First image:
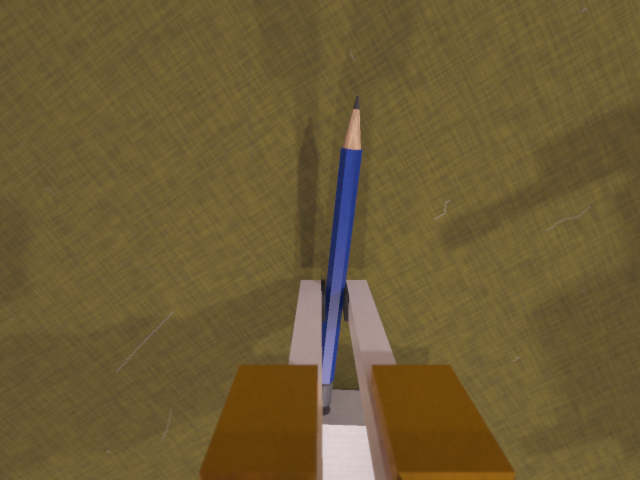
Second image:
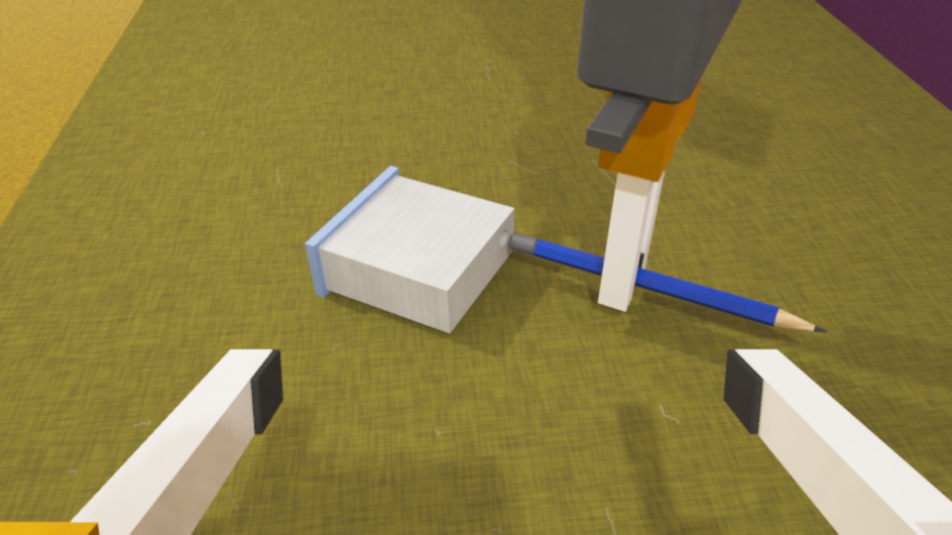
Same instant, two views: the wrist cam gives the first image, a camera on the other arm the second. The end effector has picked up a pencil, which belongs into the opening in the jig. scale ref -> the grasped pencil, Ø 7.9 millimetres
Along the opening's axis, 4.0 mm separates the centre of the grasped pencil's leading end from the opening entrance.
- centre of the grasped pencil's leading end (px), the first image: (322, 402)
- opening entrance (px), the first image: (321, 409)
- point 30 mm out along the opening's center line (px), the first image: (323, 352)
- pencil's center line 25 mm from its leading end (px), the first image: (327, 357)
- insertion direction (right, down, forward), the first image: [-0.03, 0.96, 0.27]
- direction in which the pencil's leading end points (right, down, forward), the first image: [-0.09, 0.94, 0.32]
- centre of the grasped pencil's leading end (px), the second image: (511, 240)
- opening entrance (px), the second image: (503, 238)
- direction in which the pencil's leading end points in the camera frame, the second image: [-0.86, -0.27, 0.44]
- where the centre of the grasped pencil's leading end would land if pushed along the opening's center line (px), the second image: (503, 238)
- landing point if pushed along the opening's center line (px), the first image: (321, 409)
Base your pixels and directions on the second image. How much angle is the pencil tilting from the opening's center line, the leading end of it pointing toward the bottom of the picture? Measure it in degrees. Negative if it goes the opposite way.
0
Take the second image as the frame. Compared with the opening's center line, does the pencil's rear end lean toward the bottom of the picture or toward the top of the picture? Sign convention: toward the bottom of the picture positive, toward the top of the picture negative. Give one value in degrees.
0
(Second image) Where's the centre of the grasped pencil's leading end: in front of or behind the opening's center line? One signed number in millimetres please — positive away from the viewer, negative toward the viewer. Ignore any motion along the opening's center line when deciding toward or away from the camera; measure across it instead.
-0.2
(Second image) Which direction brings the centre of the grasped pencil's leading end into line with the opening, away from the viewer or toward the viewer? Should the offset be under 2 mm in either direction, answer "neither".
neither
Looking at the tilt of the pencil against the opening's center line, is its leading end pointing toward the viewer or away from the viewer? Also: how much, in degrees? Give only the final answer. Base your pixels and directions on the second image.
5 deg away
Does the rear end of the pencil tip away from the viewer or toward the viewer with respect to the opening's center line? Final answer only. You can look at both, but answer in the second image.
toward
